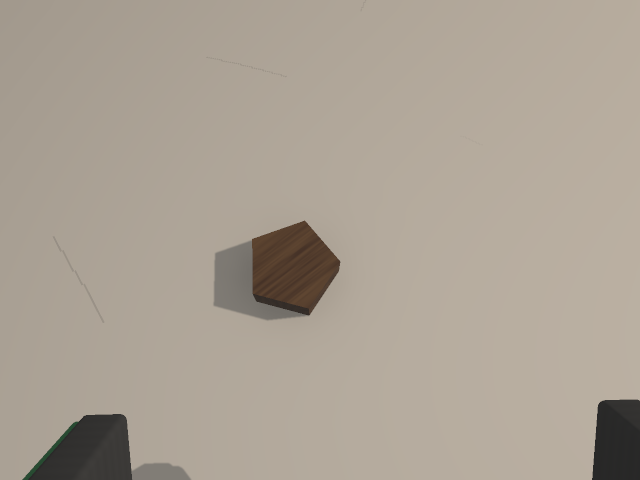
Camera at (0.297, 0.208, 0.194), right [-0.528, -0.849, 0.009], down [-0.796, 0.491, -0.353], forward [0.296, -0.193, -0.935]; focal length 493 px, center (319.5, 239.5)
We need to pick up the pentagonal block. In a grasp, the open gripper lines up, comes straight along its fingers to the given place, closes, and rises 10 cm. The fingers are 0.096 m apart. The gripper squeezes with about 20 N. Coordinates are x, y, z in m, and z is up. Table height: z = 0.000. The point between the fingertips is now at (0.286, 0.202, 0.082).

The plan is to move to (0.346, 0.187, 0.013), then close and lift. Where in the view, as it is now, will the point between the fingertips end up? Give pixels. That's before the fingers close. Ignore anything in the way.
(293, 279)

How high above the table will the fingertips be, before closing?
0.013 m

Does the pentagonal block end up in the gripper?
No

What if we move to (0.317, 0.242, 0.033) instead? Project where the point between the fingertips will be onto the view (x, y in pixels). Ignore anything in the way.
(185, 430)

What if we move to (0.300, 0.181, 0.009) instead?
(371, 377)

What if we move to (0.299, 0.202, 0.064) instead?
(327, 405)
